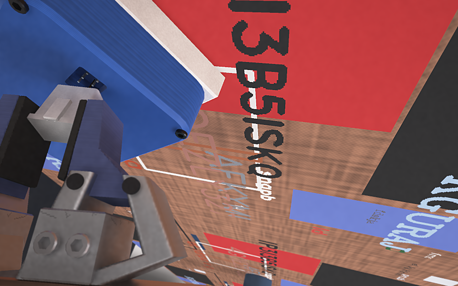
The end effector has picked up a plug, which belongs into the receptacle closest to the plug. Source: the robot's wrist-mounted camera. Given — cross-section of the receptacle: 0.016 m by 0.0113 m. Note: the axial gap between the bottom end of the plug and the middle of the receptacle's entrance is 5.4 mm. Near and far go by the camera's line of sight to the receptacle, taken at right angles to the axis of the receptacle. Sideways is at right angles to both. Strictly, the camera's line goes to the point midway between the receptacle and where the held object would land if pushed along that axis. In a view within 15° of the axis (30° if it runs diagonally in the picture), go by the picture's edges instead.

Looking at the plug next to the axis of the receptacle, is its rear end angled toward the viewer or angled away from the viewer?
toward

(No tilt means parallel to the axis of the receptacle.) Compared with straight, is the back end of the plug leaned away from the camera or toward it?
Toward the camera

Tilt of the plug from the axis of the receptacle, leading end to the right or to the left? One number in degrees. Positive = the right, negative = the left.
-1

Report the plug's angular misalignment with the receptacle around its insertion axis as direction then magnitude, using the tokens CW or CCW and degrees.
CW 40

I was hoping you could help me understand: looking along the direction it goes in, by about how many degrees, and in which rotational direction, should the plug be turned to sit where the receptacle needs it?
40° counterclockwise
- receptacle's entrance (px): [85, 84]
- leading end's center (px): [83, 97]
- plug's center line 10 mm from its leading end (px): [70, 117]
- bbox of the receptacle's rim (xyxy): [63, 65, 108, 100]
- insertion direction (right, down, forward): [0.26, -0.80, 0.54]
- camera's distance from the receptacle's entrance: 12.2 cm
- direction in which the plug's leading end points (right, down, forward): [0.16, -0.78, 0.61]
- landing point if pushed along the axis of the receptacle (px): [91, 87]
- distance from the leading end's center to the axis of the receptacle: 2.2 mm
